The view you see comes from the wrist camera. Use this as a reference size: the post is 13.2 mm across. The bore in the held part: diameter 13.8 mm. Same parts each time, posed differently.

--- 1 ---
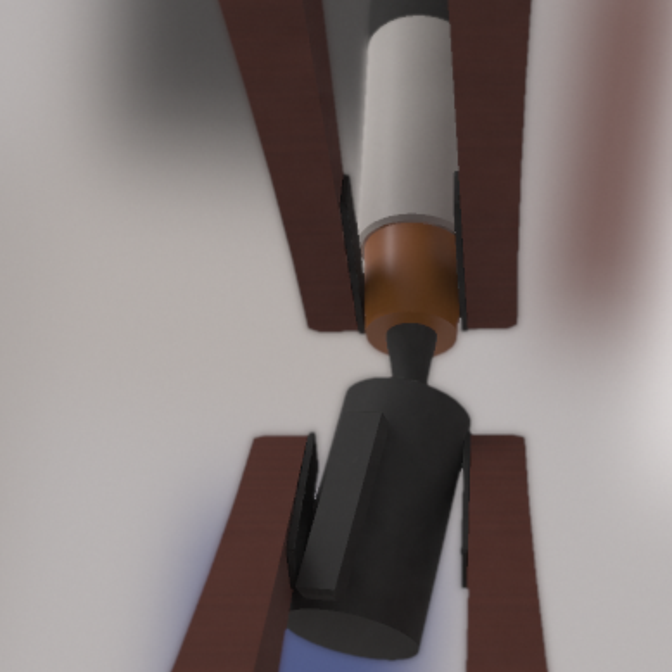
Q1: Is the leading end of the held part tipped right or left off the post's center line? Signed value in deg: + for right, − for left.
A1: 11
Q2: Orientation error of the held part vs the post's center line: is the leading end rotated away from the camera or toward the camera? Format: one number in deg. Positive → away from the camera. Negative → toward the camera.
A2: -1
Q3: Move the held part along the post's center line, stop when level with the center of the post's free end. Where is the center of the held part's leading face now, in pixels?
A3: (409, 389)
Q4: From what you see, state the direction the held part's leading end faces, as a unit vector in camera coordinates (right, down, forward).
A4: [0.21, -0.88, 0.44]

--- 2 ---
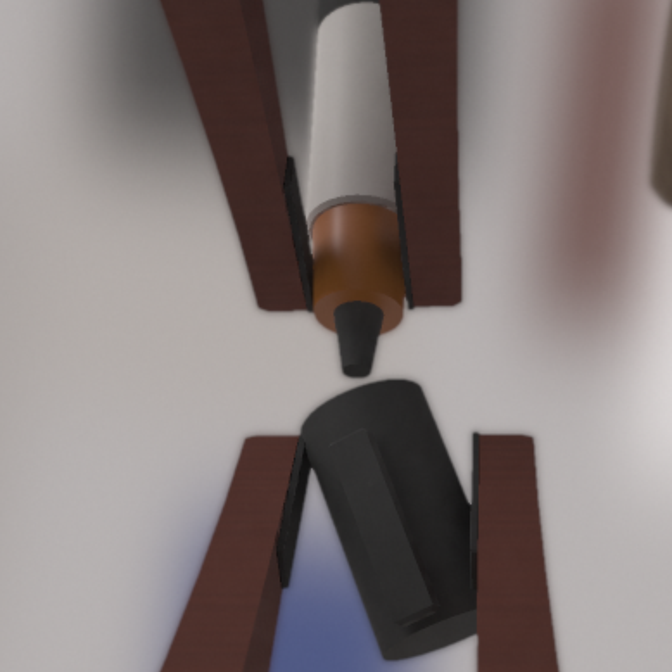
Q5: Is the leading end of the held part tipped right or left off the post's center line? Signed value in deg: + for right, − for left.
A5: -21
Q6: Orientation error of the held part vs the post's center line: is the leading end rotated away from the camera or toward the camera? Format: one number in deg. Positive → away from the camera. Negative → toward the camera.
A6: -5
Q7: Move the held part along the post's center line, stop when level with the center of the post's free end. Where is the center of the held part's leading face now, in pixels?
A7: (363, 353)
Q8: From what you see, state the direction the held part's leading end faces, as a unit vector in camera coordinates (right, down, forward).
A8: [-0.36, -0.88, 0.32]
